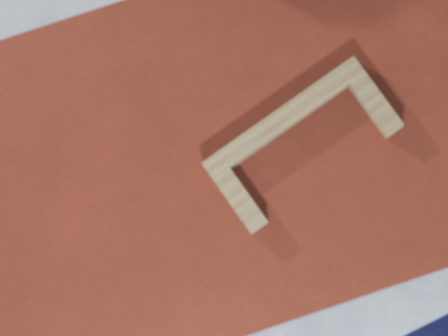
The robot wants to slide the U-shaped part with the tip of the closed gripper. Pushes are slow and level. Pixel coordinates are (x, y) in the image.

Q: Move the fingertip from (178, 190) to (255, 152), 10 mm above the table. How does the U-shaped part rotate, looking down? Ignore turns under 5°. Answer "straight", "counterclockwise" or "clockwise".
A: straight

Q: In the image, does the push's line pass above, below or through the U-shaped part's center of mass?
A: Through it

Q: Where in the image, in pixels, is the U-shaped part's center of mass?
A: (294, 132)

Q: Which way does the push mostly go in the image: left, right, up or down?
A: right
